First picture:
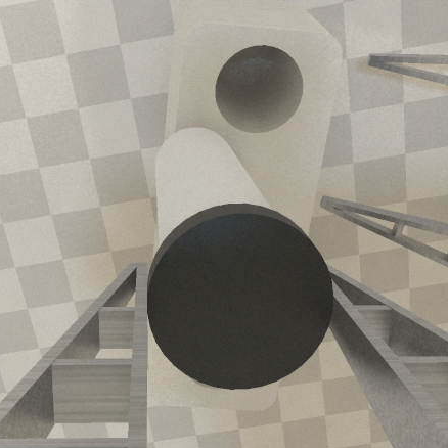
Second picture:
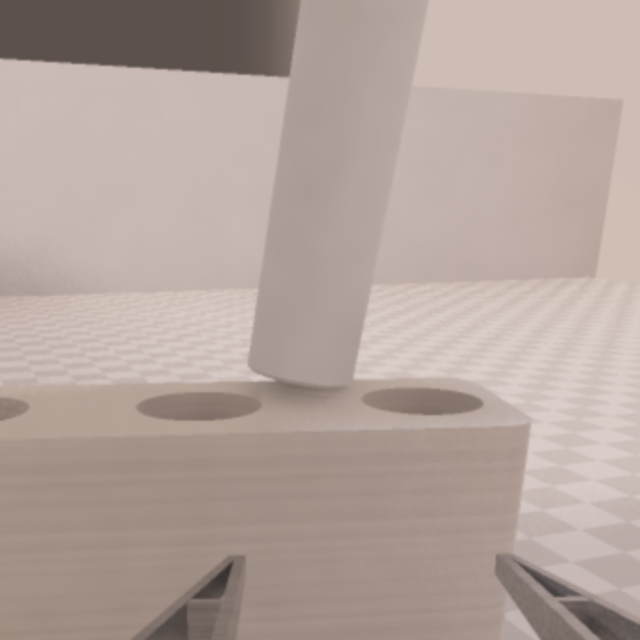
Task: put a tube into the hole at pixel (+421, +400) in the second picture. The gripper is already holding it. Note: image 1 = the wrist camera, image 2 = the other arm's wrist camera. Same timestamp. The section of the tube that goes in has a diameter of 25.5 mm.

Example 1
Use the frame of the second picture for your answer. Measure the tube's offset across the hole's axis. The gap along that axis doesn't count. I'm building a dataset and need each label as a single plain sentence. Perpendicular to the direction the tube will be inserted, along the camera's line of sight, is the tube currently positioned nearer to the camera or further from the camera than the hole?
It is positioned further from the camera.
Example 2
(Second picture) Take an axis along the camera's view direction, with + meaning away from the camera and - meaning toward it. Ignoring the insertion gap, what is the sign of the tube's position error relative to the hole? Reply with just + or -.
+
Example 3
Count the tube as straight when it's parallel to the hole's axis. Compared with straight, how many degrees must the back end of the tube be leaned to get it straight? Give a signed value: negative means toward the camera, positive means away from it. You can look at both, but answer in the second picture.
-3°
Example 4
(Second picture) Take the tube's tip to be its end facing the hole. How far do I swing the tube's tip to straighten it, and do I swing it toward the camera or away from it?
3°, away from the camera
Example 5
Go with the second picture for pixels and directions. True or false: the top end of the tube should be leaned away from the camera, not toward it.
False
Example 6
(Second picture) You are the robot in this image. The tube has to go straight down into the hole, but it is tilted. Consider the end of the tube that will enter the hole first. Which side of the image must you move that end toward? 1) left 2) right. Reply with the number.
2
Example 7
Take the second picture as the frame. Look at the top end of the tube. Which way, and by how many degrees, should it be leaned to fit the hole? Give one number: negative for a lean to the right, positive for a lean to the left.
+9°
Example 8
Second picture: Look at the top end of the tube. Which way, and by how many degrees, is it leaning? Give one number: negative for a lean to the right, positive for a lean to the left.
-9°
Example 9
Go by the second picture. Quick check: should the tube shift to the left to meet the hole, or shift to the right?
It should shift to the right.
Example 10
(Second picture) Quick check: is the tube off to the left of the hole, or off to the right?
It's off to the left.
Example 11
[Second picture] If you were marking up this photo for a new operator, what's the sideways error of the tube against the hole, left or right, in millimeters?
Left, 28.5 mm
